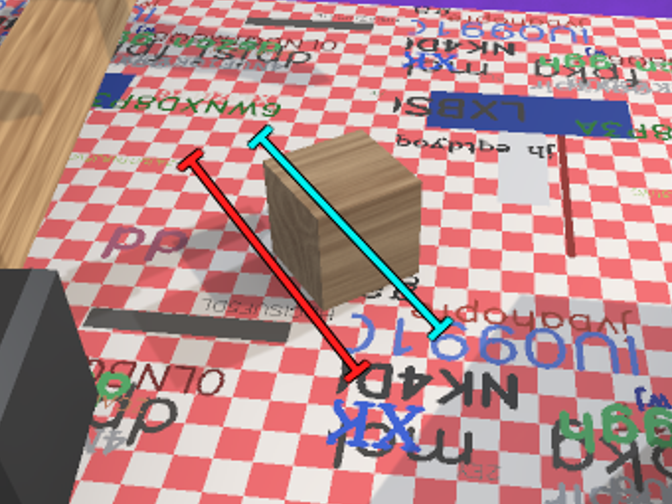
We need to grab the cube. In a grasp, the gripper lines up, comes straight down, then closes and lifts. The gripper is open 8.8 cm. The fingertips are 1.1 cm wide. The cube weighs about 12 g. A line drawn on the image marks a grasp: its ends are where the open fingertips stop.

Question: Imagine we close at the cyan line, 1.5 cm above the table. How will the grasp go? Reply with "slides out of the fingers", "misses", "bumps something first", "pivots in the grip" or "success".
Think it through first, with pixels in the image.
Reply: Open fingertips: [260, 137] and [440, 328]
Way in: clear.
The fingers overlap it by 1.2 cm from their tips.
Width at the pads: 2.6 cm
Once gripped, the pads press on it head-on.
Weight: about 12 g
Center of mass: [342, 218], 0.2 cm horizontally from the middle of where it's gripped
The pads can hold that.
Answer: success
